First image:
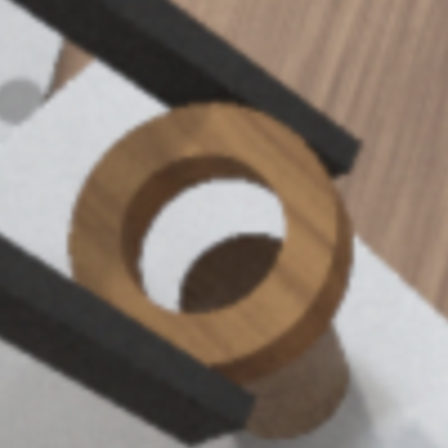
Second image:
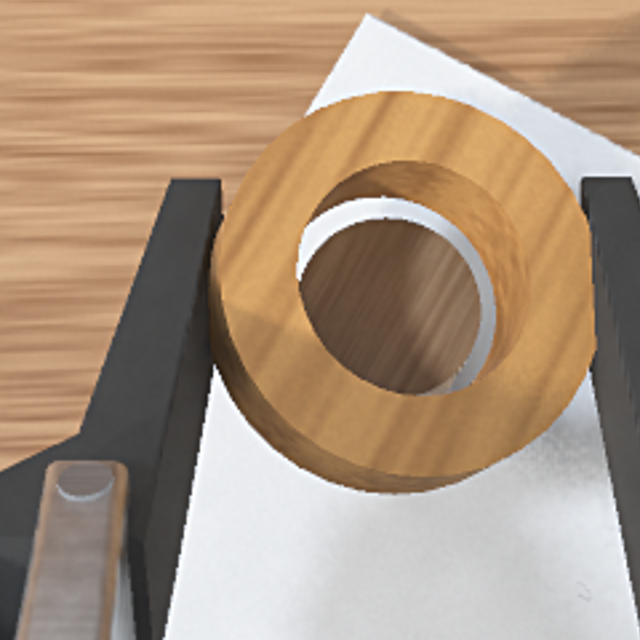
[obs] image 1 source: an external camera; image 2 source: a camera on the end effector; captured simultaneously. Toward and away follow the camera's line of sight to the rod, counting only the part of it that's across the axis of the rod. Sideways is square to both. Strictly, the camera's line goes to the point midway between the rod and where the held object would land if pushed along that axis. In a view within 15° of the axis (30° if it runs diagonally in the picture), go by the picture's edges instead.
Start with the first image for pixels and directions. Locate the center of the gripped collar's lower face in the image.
[222, 258]

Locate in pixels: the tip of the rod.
[248, 296]

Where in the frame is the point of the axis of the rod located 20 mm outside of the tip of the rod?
[226, 244]

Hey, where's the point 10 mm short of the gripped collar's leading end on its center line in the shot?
[206, 239]

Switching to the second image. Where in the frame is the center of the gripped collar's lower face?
[387, 305]

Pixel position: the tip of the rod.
[388, 306]

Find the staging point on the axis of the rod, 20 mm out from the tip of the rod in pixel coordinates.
[407, 255]

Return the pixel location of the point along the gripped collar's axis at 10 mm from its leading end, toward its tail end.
[409, 282]

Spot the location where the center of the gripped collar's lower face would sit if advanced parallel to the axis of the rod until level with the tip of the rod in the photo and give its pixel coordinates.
[379, 329]

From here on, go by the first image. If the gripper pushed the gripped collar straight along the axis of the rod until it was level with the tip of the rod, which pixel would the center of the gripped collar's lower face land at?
[233, 285]

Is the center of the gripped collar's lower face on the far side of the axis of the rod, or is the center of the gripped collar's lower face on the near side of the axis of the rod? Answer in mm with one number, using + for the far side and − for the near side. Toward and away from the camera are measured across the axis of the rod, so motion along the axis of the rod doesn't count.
+2.8

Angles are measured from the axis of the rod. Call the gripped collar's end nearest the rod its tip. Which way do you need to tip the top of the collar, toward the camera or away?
away

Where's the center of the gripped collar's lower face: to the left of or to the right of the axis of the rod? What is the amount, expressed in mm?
left, 1.5 mm

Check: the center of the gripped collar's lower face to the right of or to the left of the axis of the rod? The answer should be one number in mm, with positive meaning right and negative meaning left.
-1.5
